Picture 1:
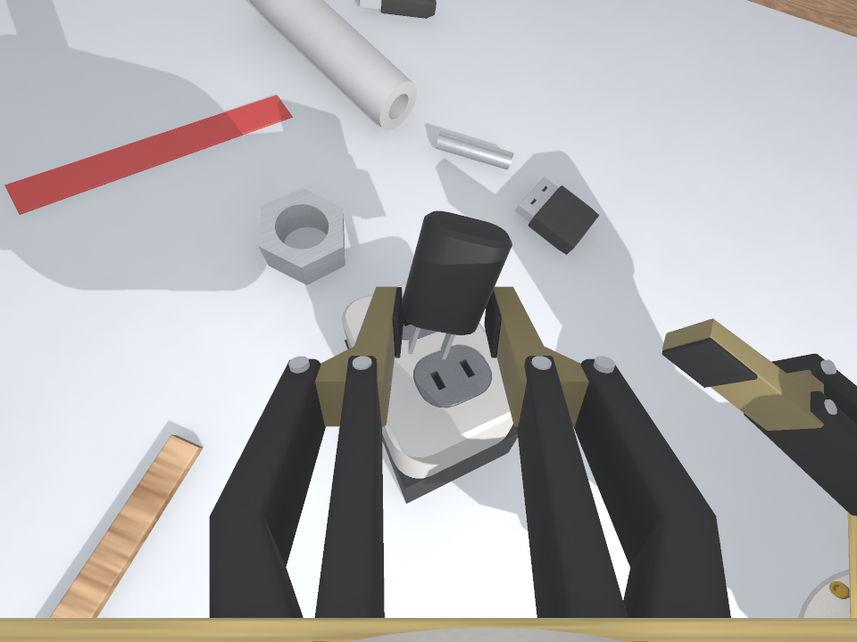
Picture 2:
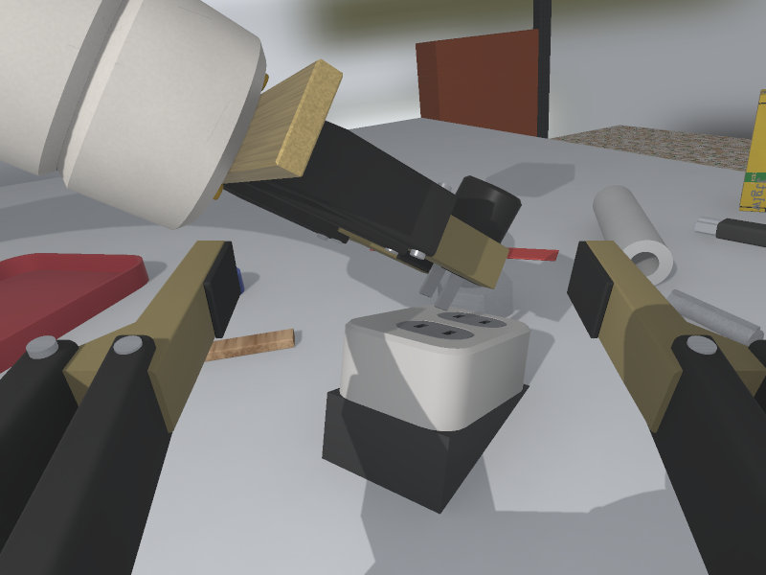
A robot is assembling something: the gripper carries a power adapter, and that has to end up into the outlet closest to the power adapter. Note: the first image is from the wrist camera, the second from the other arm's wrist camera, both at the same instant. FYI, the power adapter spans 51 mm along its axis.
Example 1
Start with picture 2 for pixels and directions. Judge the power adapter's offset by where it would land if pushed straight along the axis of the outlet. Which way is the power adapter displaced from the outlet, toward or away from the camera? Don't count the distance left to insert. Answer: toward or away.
away
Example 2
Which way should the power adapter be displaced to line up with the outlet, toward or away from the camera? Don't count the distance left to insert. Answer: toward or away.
toward
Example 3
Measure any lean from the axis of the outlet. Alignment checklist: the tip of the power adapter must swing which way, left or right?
right
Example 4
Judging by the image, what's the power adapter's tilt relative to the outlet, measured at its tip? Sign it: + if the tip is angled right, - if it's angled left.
-22°
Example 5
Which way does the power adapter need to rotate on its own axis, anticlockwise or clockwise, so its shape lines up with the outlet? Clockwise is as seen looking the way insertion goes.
Anticlockwise
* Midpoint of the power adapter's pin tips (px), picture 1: [426, 351]
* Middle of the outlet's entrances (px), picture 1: [452, 374]
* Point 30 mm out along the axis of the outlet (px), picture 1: [459, 329]
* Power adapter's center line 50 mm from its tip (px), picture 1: [469, 229]
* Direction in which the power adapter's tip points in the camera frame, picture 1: [-0.26, 0.78, 0.57]
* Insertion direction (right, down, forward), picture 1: [-0.02, 0.60, 0.80]
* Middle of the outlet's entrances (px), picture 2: [434, 329]
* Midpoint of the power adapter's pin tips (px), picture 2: [432, 301]
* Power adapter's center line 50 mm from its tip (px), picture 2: [492, 189]
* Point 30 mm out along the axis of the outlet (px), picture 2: [443, 252]
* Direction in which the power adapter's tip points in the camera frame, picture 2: [-0.45, 0.87, 0.20]
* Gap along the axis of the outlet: 8.7 mm
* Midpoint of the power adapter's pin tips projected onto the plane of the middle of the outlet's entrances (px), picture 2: [429, 322]
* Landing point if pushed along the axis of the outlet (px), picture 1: [426, 363]
